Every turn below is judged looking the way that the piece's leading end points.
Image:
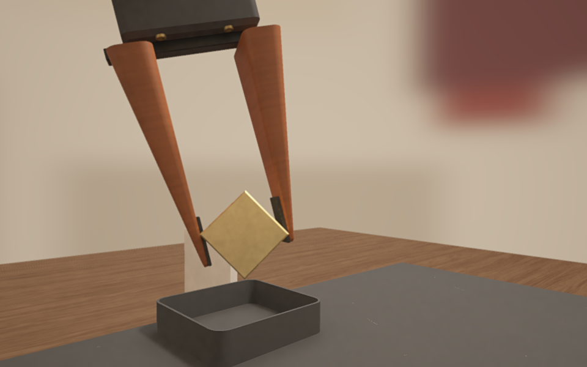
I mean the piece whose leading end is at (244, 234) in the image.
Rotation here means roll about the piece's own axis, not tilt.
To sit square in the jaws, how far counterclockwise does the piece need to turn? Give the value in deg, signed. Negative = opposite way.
29
